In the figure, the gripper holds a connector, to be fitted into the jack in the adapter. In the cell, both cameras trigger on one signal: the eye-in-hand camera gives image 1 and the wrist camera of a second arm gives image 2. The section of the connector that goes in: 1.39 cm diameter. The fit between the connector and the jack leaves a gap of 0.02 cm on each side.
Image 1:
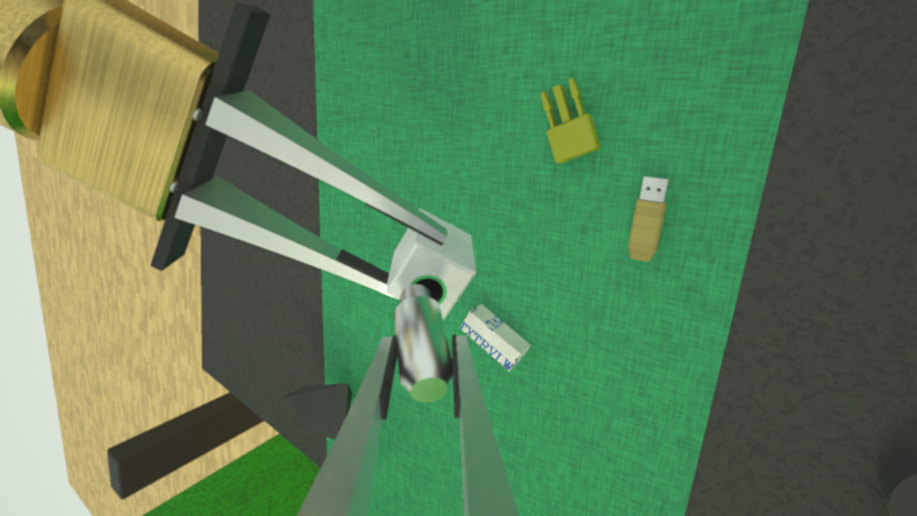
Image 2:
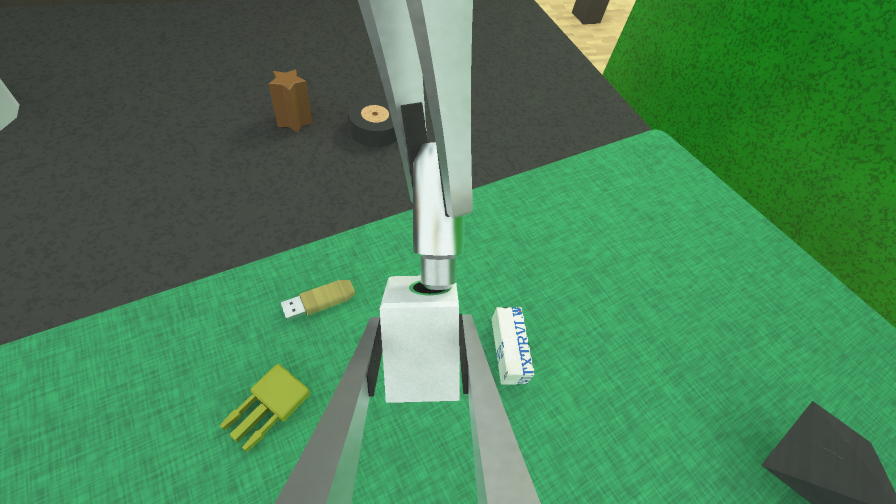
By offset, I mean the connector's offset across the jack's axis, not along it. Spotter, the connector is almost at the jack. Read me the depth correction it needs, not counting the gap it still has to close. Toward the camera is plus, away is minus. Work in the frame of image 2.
-5.0 mm
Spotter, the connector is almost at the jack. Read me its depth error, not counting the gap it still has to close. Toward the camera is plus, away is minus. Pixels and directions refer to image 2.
+5.0 mm
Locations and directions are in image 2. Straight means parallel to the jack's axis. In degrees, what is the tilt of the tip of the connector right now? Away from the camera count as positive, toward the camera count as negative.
-10°
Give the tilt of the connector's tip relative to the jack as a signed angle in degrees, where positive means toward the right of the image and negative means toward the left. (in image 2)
-2°
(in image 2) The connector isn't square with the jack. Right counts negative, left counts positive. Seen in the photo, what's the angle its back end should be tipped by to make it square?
2°
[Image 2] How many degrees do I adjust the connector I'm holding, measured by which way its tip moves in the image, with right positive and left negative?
2°
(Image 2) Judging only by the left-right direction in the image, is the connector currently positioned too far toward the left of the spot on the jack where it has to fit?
No
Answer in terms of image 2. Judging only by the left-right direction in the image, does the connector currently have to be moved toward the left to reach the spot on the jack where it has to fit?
Yes
